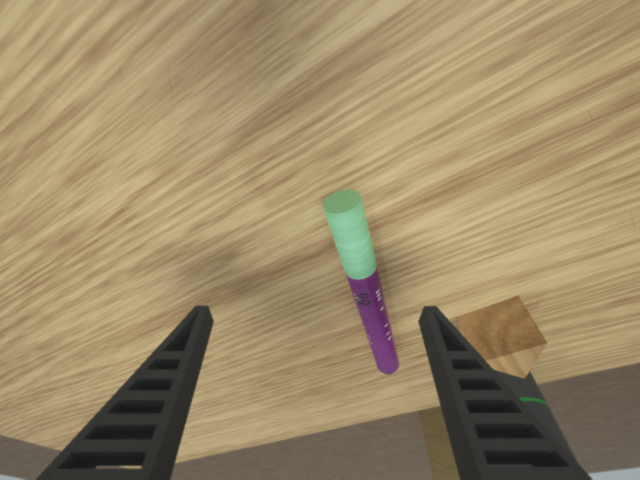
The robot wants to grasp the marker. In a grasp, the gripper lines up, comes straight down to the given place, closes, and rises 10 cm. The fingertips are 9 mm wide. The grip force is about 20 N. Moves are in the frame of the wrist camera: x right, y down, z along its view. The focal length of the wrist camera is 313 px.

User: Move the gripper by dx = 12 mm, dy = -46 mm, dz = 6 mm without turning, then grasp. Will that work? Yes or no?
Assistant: No

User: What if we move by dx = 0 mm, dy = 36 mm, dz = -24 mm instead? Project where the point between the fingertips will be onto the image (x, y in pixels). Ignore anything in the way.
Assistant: (315, 473)

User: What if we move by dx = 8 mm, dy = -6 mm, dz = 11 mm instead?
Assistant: (338, 290)

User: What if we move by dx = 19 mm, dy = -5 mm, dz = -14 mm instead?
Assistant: (379, 307)

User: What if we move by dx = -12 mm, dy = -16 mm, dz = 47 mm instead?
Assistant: (293, 258)

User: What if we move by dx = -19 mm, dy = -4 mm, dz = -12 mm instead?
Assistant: (252, 310)

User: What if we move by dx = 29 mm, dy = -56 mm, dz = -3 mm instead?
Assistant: (403, 146)

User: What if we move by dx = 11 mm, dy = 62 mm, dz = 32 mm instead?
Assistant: (341, 436)

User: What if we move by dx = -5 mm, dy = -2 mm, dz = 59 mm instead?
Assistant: (308, 283)
